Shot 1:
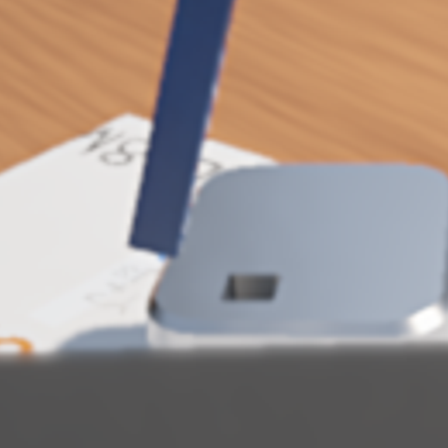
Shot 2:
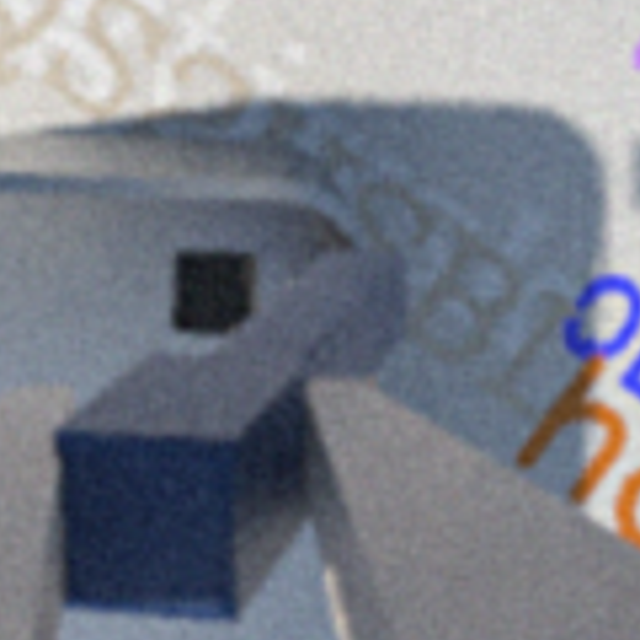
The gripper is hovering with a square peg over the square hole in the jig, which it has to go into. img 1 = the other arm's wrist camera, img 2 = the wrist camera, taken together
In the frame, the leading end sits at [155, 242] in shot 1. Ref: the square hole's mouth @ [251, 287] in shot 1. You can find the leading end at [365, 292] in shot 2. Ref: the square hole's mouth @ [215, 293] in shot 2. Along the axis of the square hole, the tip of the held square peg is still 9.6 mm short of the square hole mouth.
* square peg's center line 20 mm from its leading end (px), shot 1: [178, 134]
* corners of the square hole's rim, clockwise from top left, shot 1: [229, 273], [281, 273], [273, 302], [219, 301]
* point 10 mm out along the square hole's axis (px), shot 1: [246, 233]
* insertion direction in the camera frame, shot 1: [0.05, 0.93, 0.37]
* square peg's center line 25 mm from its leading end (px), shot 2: [315, 345]
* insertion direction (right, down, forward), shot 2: [-0.02, -0.20, 0.98]
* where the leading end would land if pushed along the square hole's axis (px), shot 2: [355, 274]
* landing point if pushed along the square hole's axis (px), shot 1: [161, 294]

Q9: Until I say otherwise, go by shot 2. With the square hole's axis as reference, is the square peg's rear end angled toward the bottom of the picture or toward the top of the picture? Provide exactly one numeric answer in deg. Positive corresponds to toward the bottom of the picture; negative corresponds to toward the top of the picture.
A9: 0

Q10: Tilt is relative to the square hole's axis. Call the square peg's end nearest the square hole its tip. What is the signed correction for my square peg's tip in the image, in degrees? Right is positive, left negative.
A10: -16°

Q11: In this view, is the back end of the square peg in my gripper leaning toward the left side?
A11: Yes

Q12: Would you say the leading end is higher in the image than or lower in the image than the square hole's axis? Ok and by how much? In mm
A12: 1.9 mm higher
